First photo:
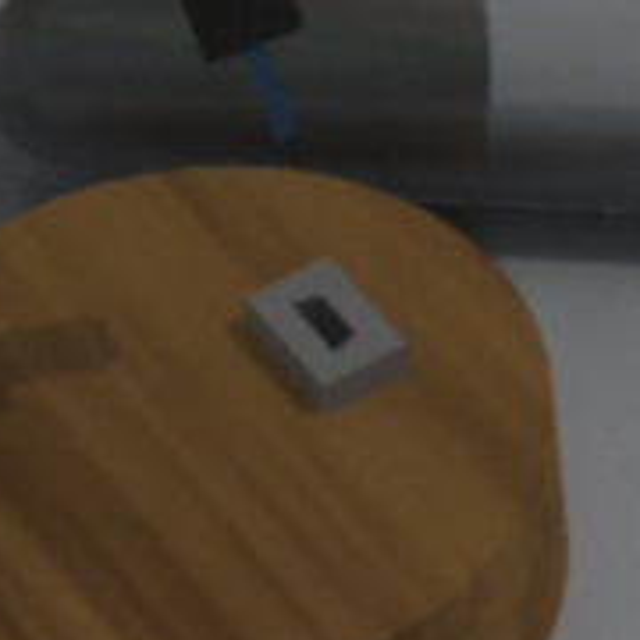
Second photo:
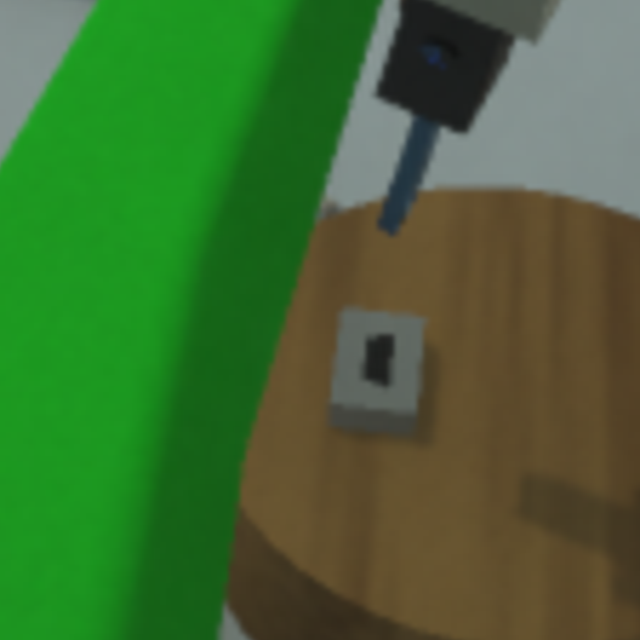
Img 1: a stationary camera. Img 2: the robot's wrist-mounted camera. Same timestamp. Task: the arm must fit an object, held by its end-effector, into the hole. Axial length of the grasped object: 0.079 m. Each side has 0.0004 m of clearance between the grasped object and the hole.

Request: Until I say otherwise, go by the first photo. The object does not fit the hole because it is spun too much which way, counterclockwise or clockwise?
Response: clockwise
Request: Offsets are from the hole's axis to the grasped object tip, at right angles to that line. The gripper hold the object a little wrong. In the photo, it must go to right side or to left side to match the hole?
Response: Right side
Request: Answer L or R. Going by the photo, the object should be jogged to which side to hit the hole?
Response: R
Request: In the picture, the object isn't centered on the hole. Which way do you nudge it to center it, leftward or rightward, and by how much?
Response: Rightward, 1.3 mm
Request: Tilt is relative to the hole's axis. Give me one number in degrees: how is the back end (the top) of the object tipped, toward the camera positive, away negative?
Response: +7.8°
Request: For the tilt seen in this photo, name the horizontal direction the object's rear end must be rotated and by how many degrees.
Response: Right, 7.4°
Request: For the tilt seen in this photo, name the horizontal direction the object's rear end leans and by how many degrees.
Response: Left, 7.4°
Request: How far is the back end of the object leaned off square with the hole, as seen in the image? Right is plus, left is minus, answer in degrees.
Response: -7.4°
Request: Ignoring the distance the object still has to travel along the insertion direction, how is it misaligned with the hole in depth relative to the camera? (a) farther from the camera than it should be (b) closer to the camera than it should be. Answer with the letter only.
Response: a
